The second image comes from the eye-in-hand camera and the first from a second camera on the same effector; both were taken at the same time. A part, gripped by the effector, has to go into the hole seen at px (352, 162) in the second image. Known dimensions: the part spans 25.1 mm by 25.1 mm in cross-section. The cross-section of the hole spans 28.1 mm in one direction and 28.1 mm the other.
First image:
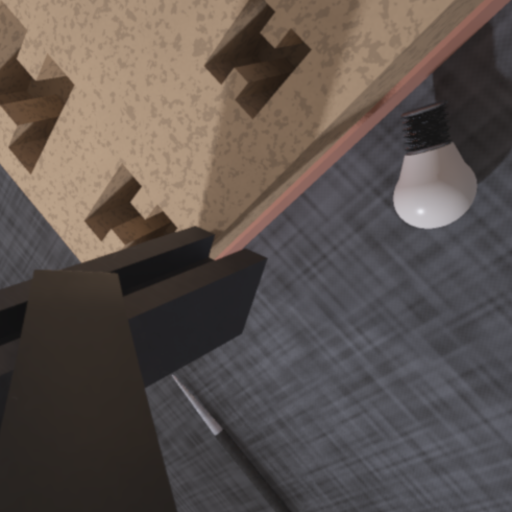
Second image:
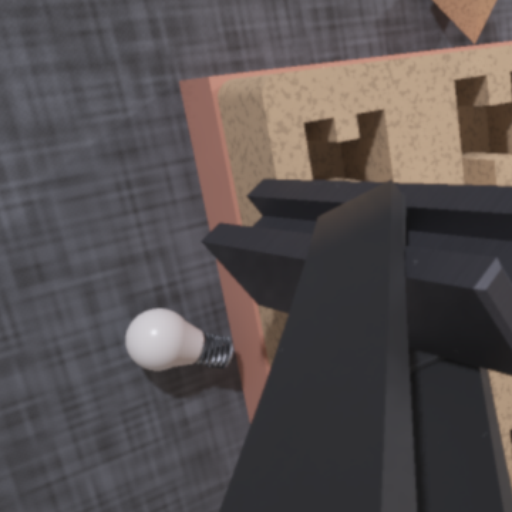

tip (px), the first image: (221, 278)
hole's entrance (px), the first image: (127, 224)
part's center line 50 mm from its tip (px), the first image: (102, 330)
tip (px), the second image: (258, 242)
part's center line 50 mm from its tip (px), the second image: (370, 259)
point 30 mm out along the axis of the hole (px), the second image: (408, 167)
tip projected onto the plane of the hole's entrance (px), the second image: (254, 240)
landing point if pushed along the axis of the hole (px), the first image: (226, 275)

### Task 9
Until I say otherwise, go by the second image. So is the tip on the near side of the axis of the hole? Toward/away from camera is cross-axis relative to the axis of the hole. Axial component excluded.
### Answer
yes

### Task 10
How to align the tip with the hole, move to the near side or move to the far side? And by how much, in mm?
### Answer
far side, 26.5 mm

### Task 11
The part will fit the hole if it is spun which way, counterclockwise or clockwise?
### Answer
clockwise

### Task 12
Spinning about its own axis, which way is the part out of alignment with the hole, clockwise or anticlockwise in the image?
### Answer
It's out anticlockwise.

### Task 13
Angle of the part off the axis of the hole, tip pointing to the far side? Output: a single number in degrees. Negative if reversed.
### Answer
-6
